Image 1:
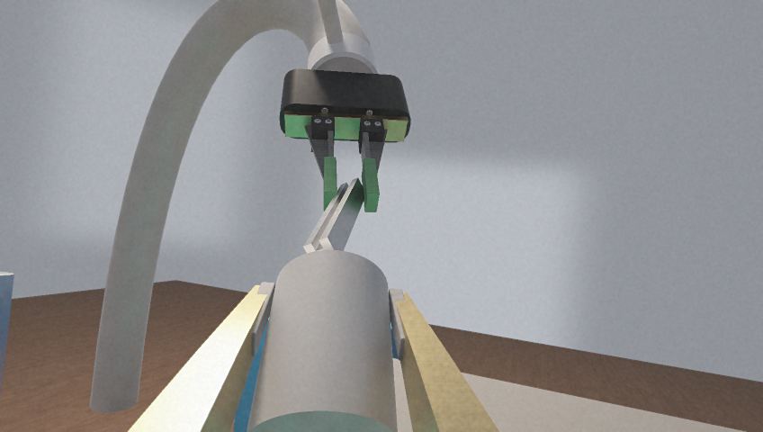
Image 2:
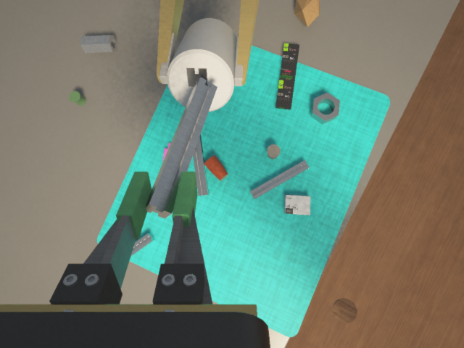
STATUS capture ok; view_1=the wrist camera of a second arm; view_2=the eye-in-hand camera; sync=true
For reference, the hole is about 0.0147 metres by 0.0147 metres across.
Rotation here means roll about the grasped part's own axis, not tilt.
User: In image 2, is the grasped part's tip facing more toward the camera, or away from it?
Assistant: away
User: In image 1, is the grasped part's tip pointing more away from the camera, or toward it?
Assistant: toward
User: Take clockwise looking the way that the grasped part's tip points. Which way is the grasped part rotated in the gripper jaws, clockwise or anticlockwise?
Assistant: clockwise
